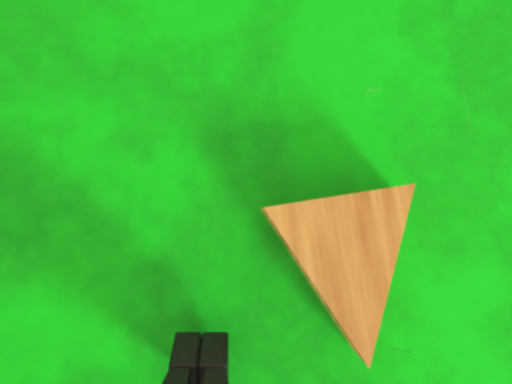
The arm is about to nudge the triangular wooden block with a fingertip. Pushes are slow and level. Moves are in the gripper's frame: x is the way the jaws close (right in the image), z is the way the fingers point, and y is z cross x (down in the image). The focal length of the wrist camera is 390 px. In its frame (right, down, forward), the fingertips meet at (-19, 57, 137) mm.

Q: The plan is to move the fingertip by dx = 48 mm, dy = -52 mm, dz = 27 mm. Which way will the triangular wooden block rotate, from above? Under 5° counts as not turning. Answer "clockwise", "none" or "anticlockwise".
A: clockwise
